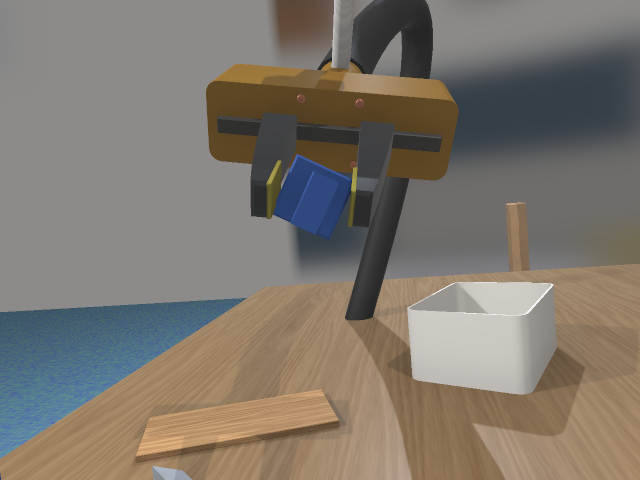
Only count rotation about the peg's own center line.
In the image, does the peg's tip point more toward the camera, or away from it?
toward
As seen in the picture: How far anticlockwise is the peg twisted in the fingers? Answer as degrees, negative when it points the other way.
-20
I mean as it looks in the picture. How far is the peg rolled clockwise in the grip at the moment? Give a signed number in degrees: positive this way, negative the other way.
20
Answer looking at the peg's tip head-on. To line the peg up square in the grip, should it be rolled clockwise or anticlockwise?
anticlockwise
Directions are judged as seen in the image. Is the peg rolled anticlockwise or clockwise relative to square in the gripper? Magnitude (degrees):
clockwise, 20°
